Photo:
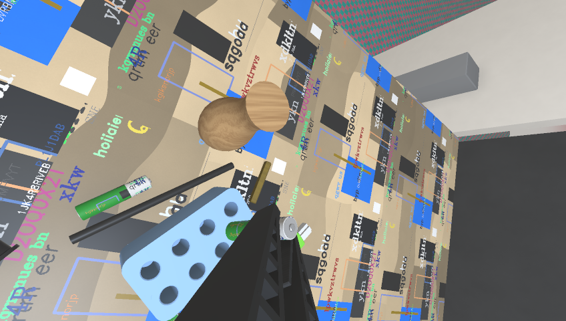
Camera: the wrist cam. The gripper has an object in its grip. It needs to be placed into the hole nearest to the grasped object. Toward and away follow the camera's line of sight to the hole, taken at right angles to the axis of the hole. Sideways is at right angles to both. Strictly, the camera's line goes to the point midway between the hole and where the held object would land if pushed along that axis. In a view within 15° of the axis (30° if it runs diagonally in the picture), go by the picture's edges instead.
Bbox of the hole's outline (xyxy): [200, 219, 215, 235]
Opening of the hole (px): (207,227)
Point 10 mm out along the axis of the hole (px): (212,229)
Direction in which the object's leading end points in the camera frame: [-0.74, 0.22, 0.63]
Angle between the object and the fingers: 62.9 degrees
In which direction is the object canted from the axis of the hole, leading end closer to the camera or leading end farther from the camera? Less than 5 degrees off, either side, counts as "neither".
Closer
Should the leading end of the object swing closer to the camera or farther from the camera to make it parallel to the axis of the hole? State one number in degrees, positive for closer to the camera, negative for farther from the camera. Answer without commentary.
-7.6
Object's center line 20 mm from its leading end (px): (256,229)
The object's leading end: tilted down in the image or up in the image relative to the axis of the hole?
Down
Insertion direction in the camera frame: [-0.57, 0.06, 0.82]
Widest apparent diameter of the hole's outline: 17 px
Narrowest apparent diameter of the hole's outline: 14 px
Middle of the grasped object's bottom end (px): (232,231)
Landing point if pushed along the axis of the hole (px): (208,220)
